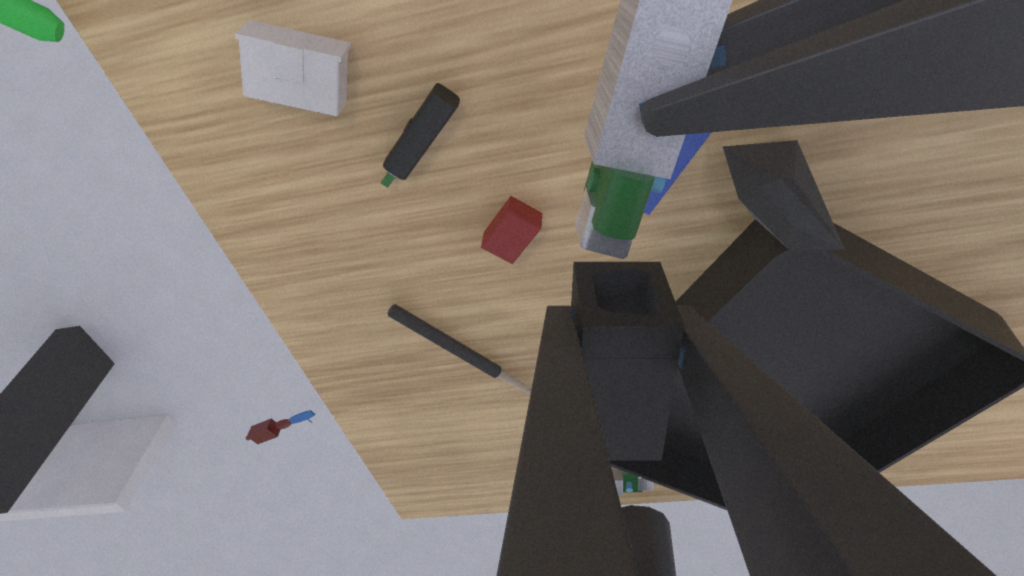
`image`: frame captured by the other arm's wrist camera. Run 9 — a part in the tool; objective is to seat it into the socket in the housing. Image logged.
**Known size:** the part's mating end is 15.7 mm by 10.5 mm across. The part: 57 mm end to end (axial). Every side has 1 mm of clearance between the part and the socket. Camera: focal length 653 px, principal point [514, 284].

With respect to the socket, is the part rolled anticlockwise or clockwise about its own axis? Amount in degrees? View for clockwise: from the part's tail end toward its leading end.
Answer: Anticlockwise, 0.6 degrees
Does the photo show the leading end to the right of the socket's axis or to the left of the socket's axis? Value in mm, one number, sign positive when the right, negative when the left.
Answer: -6.4
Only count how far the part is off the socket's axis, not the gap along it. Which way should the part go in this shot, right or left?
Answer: It should go right.
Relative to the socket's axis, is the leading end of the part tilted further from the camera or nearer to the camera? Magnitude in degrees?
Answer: Nearer, 4.0 degrees
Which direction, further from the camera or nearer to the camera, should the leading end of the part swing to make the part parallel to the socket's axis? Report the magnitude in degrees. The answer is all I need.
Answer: Further, 4.0 degrees
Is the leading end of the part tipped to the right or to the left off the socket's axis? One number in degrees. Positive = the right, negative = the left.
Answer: -11.2
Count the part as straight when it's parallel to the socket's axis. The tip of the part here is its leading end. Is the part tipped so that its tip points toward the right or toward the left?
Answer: Its tip points toward the left.
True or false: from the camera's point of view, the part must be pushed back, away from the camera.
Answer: False
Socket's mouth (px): [624, 291]
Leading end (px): [599, 240]
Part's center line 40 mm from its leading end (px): [655, 57]
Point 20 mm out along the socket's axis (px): [634, 203]
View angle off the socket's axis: 57.7 degrees
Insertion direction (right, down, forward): [0.00, 0.85, 0.53]
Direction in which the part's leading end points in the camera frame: [-0.20, 0.85, 0.49]
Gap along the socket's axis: 4.7 mm
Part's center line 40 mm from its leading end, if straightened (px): [614, 54]
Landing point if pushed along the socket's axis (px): [598, 258]
